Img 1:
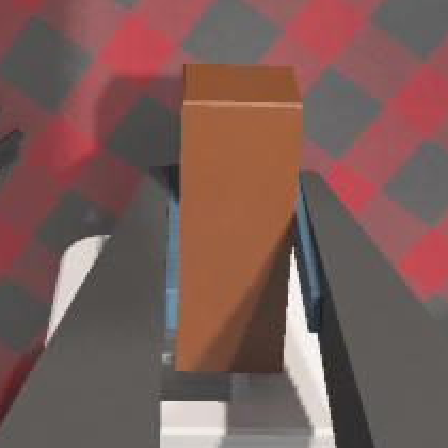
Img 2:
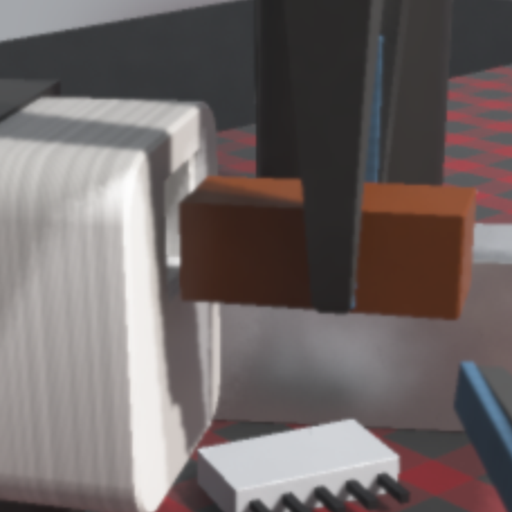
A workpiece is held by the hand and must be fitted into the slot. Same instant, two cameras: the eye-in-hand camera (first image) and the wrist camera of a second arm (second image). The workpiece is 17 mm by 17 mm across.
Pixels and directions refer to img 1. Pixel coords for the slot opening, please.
(182, 361)

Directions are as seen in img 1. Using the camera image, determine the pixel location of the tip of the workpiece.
(227, 344)

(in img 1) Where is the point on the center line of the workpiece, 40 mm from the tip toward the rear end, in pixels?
(238, 120)

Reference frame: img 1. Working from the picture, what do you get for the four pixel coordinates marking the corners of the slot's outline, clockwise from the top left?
(128, 330), (234, 332), (240, 395), (124, 394)

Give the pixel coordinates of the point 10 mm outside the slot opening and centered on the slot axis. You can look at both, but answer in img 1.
(183, 311)

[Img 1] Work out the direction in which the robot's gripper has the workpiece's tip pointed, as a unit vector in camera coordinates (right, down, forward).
[-0.03, 0.89, 0.45]

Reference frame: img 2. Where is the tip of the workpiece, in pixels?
(192, 237)

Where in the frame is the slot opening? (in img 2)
(184, 224)

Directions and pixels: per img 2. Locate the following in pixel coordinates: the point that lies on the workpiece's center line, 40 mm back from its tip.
(430, 250)

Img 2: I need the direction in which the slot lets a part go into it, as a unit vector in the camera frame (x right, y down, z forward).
[-0.94, -0.10, 0.32]

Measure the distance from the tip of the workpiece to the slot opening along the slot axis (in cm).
0.37 cm

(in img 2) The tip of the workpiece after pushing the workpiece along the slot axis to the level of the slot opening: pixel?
(172, 236)

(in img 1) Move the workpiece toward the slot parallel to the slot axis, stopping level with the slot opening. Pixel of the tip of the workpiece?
(226, 363)

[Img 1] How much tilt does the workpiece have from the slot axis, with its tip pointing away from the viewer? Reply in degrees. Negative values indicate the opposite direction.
0

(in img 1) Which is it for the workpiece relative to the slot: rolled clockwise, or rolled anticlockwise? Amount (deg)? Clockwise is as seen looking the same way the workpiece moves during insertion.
Clockwise, 1°

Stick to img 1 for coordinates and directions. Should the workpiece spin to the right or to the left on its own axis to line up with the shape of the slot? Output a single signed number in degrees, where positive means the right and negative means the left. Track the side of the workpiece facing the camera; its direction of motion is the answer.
+1

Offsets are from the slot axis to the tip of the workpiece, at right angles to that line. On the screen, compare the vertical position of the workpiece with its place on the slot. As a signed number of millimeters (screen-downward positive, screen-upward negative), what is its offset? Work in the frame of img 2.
+2.1 mm

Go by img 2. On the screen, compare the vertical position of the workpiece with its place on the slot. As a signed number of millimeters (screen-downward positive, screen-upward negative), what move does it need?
-2.1 mm
